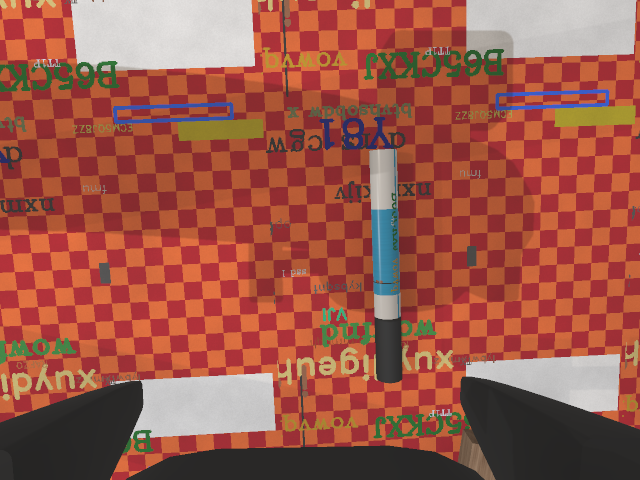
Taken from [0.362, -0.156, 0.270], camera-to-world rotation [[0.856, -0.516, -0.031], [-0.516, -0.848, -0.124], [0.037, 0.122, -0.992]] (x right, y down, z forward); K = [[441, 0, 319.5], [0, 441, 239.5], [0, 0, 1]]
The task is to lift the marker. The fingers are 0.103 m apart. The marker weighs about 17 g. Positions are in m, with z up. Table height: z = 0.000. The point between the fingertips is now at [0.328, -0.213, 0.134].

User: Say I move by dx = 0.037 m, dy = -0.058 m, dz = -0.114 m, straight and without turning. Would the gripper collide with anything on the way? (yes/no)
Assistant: no

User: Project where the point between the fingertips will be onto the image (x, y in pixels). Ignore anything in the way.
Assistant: [407, 349]

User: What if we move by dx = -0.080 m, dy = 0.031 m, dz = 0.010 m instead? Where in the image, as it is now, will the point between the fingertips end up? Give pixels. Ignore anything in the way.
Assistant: [21, 457]
